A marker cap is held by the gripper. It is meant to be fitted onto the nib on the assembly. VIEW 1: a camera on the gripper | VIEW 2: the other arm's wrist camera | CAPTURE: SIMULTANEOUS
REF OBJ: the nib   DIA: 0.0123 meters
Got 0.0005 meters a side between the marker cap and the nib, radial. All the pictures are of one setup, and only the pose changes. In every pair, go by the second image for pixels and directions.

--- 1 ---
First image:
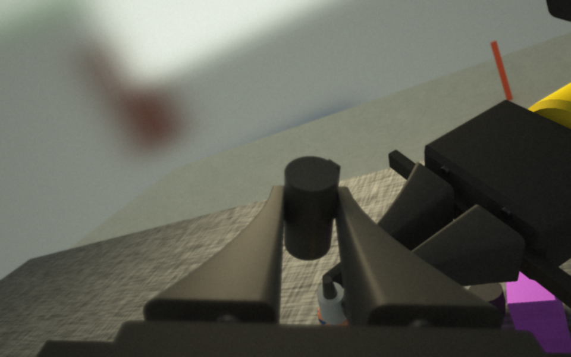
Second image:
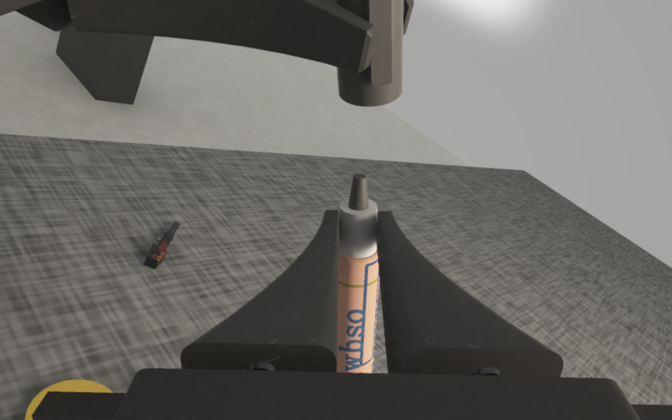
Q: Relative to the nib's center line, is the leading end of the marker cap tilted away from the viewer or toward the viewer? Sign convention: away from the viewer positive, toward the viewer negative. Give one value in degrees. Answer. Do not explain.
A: +11
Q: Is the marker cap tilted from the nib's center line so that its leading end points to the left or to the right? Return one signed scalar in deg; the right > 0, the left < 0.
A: +4

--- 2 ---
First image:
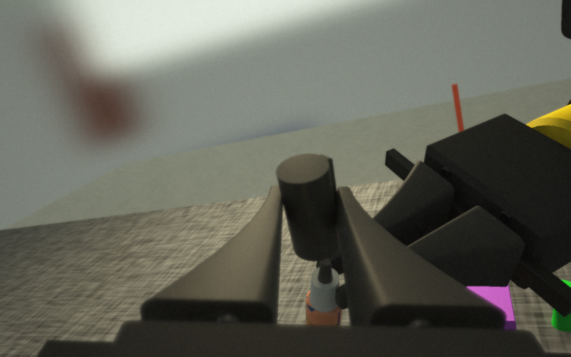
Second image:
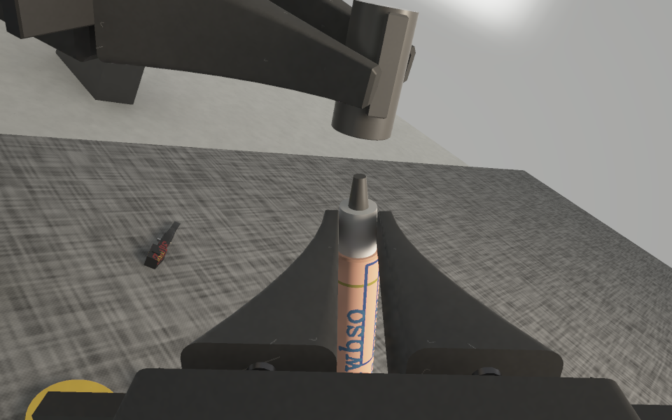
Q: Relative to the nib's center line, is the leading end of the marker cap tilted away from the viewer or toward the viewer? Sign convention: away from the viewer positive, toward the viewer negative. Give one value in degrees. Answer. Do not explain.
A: -5
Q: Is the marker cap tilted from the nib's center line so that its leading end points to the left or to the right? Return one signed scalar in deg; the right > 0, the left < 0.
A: -9

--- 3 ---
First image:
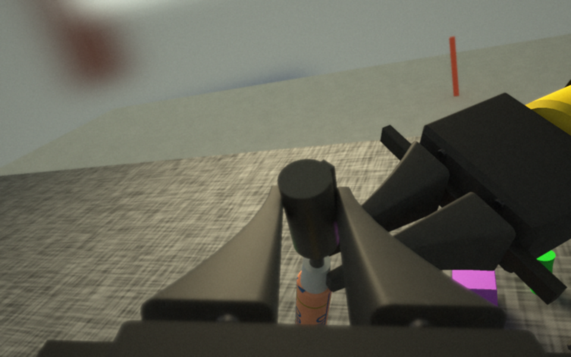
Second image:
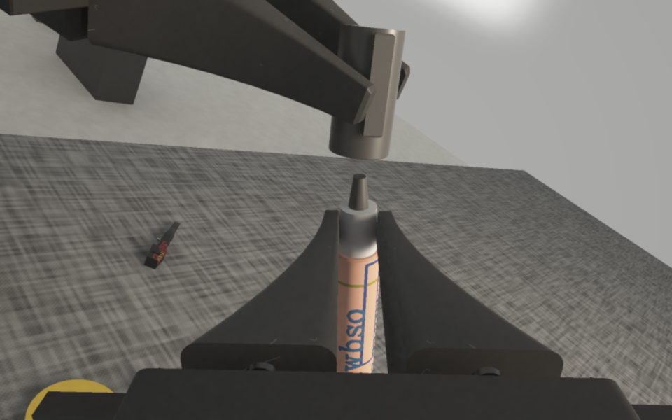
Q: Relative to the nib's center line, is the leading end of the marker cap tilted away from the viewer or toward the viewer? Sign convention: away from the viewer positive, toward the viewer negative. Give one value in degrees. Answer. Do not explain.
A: -8
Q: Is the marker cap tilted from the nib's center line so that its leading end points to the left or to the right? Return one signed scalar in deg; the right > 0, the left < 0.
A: -4

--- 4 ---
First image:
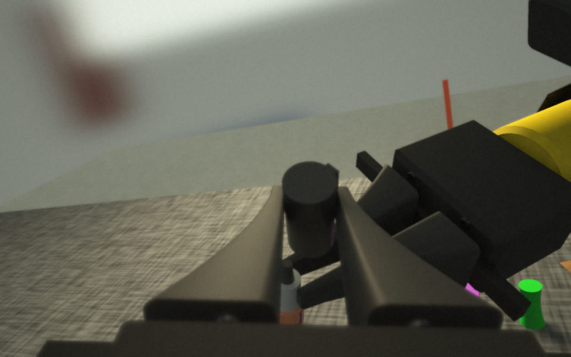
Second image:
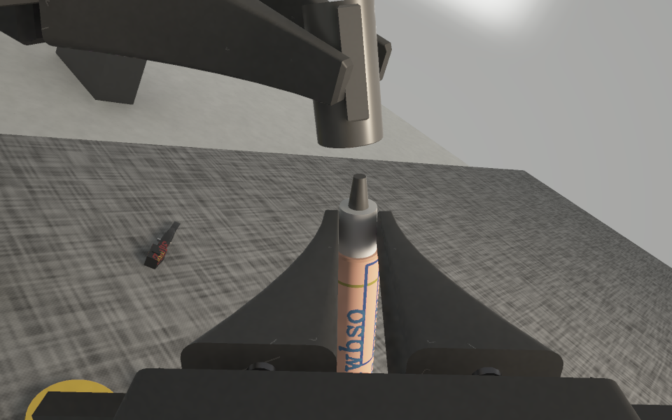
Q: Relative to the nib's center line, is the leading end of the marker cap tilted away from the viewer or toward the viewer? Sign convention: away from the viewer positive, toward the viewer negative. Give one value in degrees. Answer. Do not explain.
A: -8
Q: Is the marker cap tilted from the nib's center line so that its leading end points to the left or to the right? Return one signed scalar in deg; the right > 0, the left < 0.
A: +7

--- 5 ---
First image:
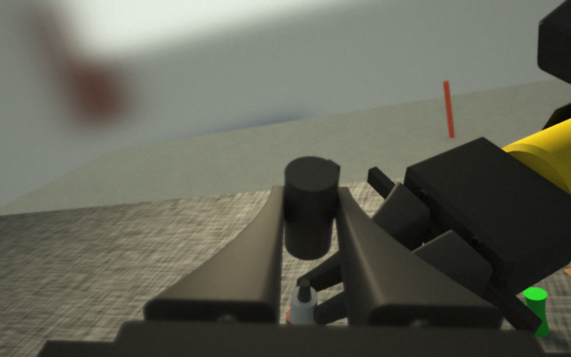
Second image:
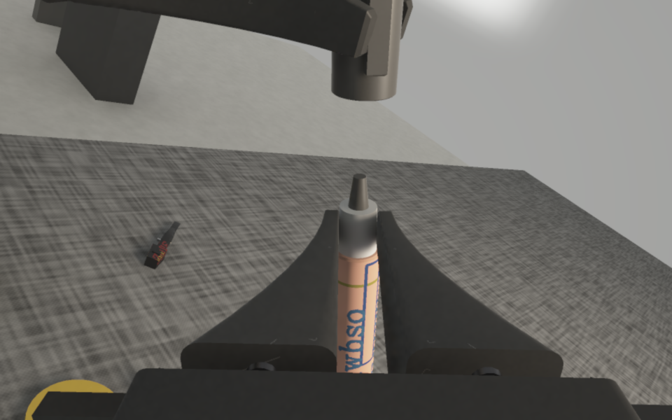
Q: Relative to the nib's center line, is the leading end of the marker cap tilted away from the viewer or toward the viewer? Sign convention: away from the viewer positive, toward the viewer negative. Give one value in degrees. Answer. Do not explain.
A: 0
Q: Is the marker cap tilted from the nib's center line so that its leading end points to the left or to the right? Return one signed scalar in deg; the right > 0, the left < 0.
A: 0

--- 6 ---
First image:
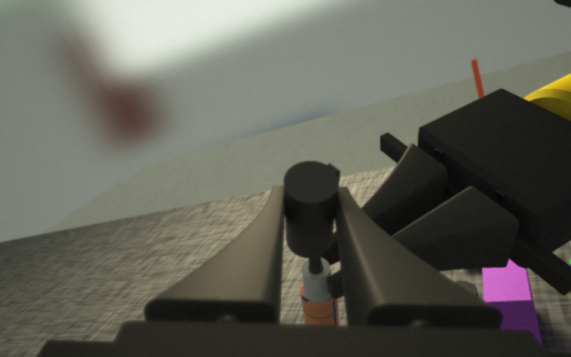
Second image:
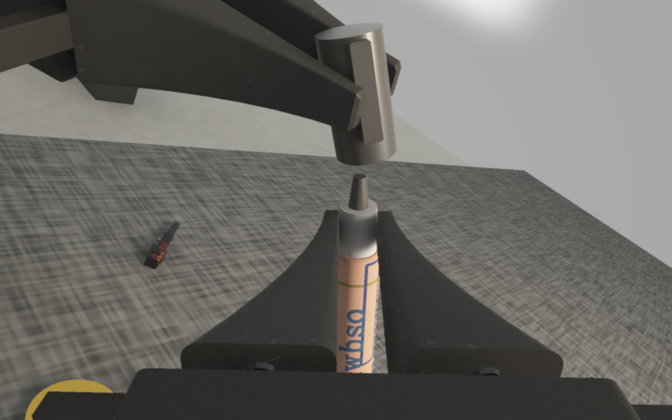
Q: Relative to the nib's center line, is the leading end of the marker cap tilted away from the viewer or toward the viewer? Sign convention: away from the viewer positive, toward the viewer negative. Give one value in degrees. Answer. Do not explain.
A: +1
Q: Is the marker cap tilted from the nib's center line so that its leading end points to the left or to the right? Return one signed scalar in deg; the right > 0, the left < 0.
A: +11
